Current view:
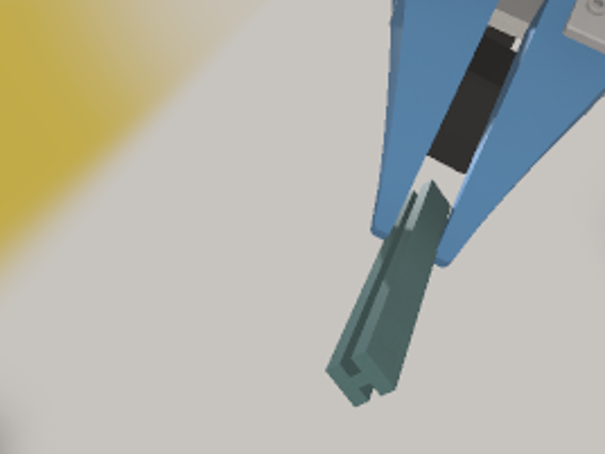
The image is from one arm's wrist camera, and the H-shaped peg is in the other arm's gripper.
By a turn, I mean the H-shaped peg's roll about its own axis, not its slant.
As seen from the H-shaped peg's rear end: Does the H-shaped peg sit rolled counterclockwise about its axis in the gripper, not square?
yes
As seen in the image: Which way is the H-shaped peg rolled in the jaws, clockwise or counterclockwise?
clockwise
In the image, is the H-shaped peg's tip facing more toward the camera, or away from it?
toward
